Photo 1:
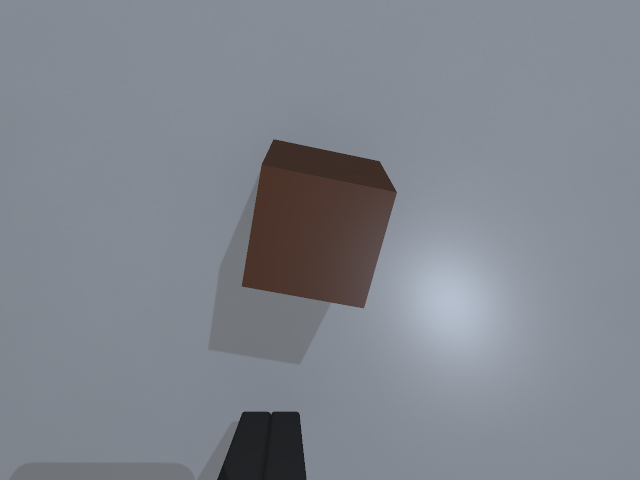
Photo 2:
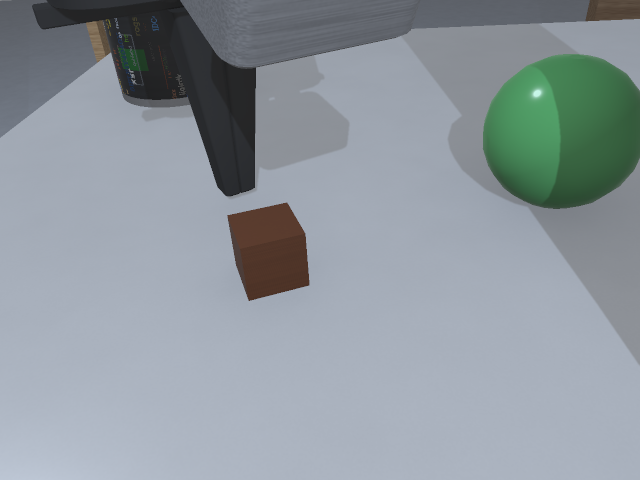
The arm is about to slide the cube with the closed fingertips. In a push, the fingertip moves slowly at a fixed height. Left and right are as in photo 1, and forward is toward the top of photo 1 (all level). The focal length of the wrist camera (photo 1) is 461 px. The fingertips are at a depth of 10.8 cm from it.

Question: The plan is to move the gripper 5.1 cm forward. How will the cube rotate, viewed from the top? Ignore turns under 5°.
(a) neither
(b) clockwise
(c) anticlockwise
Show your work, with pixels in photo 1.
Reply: The push goes from [271, 426] to [261, 220].
In photo 1, it goes mostly up.
The center of mass is at [316, 218]. Projected to the push's height, it's at [316, 211].
The push's line passes left of the center of mass.
Pushing up, left of the center of mass, turns it clockwise.
Answer: b

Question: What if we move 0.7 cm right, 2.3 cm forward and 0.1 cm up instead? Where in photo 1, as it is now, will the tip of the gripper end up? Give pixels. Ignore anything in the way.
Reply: [297, 346]
